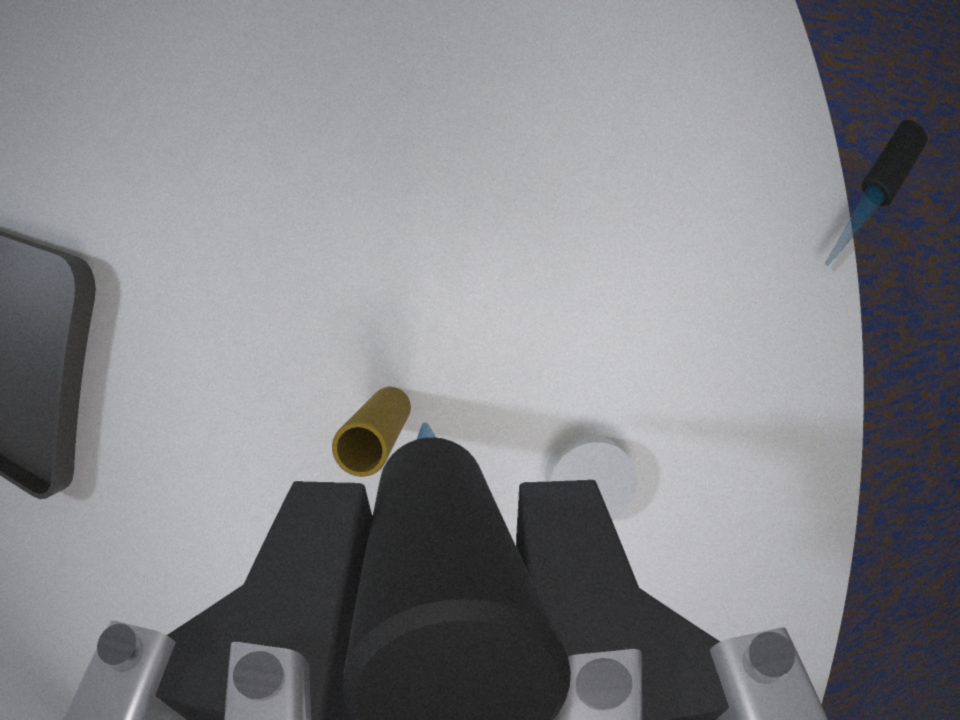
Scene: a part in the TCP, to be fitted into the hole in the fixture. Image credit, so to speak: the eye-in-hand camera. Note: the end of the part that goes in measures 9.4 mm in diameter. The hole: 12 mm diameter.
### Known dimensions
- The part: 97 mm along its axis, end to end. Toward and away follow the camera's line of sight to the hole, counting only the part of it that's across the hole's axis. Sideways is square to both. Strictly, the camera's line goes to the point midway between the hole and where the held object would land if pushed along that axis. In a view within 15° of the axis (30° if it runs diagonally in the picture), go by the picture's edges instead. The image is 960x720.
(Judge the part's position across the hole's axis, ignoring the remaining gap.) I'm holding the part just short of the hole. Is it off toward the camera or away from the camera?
It's off toward the camera.
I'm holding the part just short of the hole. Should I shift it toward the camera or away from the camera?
I should shift it away from the camera.
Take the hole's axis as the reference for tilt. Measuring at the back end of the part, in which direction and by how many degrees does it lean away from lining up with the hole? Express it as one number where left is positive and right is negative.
-4°
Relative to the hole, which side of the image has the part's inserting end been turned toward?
Left
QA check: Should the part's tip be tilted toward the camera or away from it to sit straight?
The tip should be tilted 4° toward the camera.
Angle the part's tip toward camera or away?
toward
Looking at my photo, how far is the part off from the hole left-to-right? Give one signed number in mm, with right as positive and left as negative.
+11.6 mm
